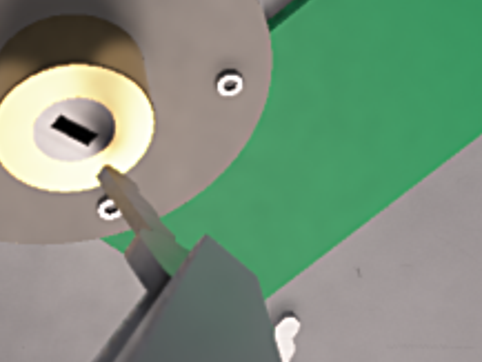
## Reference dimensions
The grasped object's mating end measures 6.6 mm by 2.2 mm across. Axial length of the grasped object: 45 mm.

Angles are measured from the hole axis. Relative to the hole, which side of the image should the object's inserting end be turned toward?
Right
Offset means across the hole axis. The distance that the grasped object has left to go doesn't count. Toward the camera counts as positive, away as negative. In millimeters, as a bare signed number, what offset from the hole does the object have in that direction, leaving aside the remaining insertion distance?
-7
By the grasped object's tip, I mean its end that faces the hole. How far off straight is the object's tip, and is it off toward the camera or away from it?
14°, away from the camera
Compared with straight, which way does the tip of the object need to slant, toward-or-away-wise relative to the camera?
Toward the camera
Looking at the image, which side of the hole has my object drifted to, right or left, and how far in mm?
Right, 5 mm
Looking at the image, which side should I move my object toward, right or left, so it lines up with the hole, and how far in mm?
Left, 5 mm
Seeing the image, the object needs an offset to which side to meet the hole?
The left
